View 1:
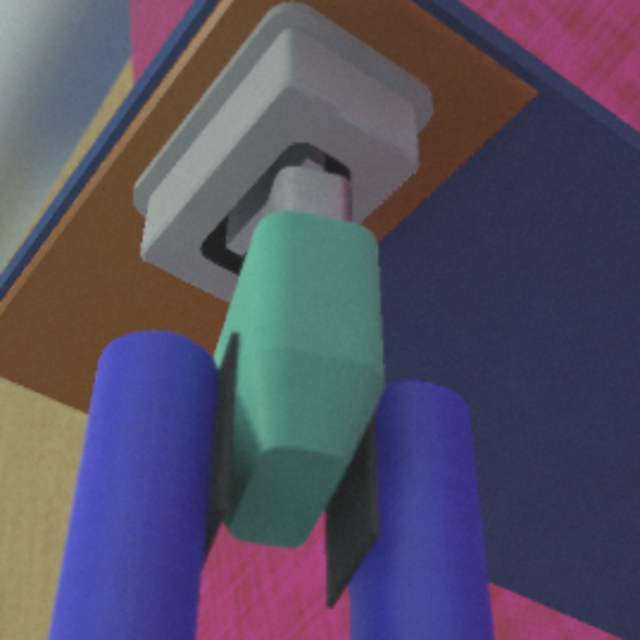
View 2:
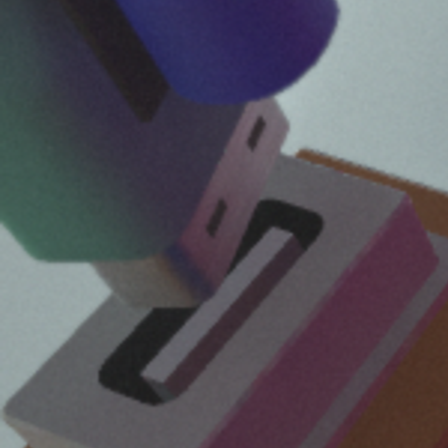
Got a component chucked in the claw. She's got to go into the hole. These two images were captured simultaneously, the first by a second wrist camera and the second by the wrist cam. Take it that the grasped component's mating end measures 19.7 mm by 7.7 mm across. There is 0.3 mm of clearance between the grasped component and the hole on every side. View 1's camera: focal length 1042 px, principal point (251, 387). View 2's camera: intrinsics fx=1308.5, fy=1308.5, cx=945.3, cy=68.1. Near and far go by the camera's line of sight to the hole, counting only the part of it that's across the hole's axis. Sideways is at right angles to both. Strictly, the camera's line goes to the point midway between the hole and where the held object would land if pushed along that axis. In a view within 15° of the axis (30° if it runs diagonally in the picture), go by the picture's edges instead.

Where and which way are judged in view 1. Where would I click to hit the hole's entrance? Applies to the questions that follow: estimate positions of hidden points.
(272, 214)
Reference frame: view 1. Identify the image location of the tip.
(292, 242)
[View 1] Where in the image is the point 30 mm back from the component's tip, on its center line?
(285, 481)
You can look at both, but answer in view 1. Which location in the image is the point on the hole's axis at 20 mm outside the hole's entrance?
(266, 349)
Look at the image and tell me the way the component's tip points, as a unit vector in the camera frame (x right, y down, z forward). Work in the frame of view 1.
[0.04, -0.77, 0.64]
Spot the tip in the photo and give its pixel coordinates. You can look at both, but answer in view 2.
(210, 207)
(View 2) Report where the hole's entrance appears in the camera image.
(216, 295)
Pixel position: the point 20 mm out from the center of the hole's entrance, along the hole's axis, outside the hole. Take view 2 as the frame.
(104, 140)
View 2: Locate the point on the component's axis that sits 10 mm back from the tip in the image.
(156, 126)
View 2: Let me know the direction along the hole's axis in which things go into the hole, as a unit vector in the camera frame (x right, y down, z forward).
[0.01, 0.69, 0.72]
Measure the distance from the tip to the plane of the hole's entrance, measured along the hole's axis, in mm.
8 mm
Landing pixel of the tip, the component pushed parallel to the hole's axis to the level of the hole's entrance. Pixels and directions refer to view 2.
(247, 262)
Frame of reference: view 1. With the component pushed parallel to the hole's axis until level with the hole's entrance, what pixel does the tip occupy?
(293, 194)
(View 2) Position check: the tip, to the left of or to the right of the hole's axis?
right
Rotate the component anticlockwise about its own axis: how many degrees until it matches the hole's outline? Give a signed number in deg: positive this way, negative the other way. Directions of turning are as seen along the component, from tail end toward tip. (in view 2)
-21
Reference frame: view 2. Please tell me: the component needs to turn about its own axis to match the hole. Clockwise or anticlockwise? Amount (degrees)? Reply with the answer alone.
clockwise, 21°
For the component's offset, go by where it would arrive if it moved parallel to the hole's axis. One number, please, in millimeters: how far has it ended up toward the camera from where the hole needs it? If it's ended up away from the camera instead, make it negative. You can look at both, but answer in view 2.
-1 mm
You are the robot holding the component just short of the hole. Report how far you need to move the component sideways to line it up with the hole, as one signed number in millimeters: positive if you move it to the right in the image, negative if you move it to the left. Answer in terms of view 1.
-2 mm
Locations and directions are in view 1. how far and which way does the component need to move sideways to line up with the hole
2 mm left
